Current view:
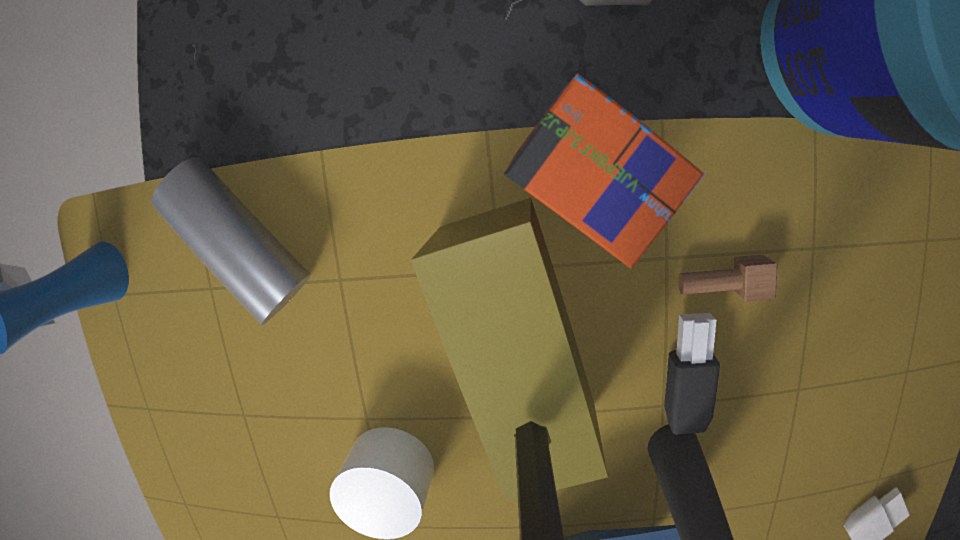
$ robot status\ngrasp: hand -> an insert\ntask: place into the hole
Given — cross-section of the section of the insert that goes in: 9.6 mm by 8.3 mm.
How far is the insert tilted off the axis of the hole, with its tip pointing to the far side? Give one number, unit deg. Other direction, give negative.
4
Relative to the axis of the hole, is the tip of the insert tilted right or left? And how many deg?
4° left
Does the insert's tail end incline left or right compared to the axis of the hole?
Right
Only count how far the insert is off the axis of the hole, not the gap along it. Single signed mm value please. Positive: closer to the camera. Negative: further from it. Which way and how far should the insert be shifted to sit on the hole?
-3.7
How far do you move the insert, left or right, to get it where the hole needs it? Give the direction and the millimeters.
0.7 mm right
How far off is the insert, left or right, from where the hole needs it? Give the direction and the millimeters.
0.7 mm left
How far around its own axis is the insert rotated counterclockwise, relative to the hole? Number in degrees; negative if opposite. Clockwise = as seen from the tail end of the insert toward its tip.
-19
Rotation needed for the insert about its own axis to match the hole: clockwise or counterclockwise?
Counterclockwise
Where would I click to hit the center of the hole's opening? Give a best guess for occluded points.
(532, 438)
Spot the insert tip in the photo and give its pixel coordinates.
(530, 436)
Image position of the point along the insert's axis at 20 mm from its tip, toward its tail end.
(534, 475)
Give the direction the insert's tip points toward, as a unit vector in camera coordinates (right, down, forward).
[0.03, -0.20, 0.98]
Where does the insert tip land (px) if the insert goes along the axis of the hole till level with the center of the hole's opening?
(530, 427)
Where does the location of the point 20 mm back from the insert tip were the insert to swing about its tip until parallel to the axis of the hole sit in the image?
(529, 480)
